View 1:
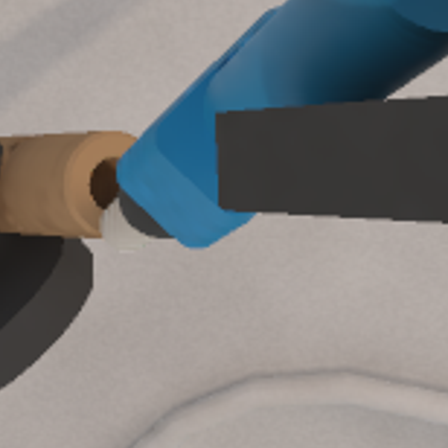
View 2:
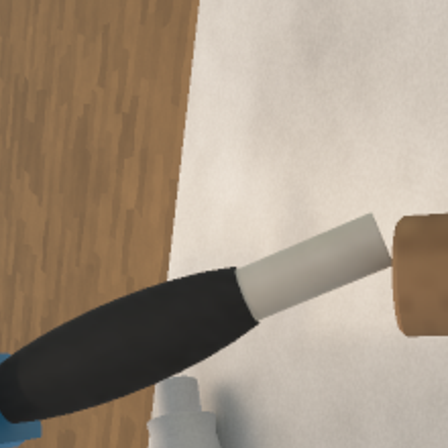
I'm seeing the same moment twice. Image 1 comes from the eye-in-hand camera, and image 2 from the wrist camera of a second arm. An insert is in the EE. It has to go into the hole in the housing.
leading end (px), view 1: (125, 226)
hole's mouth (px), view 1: (115, 185)
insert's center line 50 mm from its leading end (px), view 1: (301, 77)
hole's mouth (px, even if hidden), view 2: (400, 276)
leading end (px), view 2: (383, 238)
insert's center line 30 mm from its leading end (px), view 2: (30, 385)
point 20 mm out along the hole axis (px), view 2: (152, 287)
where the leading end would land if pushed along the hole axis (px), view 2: (395, 237)
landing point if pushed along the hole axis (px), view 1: (120, 226)

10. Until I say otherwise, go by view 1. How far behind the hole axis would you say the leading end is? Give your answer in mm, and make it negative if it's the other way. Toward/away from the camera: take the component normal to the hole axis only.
0.5

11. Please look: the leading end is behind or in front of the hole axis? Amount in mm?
behind, 0.5 mm

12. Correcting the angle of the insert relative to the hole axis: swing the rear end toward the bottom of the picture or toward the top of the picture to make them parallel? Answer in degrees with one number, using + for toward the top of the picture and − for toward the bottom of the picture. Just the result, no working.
-10

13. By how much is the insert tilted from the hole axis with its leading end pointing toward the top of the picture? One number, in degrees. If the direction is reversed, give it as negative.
-10

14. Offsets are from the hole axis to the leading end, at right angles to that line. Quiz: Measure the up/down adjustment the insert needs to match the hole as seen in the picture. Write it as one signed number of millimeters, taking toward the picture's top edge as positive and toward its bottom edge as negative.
+3.4 mm

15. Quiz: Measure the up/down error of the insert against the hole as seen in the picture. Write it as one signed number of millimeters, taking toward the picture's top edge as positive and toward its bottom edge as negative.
-3.4 mm

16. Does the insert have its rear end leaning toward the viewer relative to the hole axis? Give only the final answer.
yes

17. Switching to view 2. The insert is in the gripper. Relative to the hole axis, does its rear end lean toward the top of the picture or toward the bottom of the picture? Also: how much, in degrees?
down, 20 deg

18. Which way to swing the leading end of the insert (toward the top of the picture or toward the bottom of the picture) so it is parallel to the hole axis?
down

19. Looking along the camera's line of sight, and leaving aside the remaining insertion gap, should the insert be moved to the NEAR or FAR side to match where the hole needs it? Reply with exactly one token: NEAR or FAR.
FAR

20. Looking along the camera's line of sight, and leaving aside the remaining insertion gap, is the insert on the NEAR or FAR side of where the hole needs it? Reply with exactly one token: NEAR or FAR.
NEAR
